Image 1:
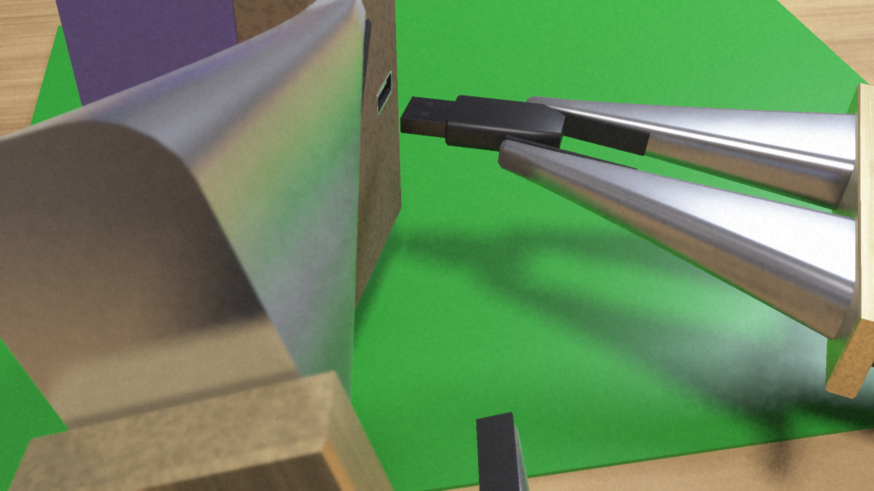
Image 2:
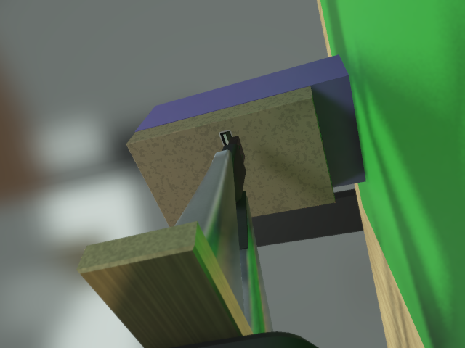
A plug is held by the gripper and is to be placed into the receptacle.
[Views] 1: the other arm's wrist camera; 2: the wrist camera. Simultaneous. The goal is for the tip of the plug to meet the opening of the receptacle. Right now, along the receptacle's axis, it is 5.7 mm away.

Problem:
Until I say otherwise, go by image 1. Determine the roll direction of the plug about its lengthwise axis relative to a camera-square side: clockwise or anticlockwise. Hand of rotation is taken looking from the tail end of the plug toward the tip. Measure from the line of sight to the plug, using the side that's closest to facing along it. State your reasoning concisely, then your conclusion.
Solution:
Across its tip, its midline runs from (405, 106) to (406, 122)
Square to the camera, that would run from (407, 105) to (405, 123)
So it's rolled about 29° anticlockwise
Final answer: anticlockwise
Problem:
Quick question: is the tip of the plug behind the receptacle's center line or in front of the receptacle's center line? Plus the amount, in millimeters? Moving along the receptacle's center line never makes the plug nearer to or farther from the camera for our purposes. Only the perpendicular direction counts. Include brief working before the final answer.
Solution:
Image 1: tip at (406, 114), receptacle at (384, 92)
Image 2: tip at (237, 147), receptacle at (228, 143)
Let g be the gap along the axis, d the offset away from image 1's camera, and s the offset downward in image 1
s ≈ 4.8 mm
In image 1 it looks 6.0 mm out along the axis: 0.97 g + 0.25 d = 6.0
In image 2 it looks 0.8 mm out along the axis: 0.48 g - 0.88 d - 0.03 s = 0.8
Solving: g = 5.7 mm, d = 2.0 mm
Final answer: behind, 2.0 mm
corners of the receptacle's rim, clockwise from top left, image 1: (390, 71), (391, 89), (378, 114), (377, 95)
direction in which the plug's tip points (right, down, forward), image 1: [-0.97, -0.14, 0.19]
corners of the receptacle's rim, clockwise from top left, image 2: (219, 133), (229, 130), (237, 152), (227, 154)
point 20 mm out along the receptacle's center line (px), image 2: (223, 163)
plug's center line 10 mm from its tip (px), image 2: (235, 157)
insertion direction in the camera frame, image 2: [0.12, -0.53, 0.84]
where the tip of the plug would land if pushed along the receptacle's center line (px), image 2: (238, 141)
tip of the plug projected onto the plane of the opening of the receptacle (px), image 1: (384, 111)
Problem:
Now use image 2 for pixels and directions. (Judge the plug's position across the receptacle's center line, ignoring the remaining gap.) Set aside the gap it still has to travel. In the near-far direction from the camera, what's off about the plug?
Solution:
It's too near the camera.
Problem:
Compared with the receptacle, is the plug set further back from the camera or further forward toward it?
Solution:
Further forward
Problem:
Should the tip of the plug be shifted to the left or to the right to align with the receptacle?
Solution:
left
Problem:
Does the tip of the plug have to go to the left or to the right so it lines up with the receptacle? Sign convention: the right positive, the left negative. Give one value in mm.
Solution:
-4.8
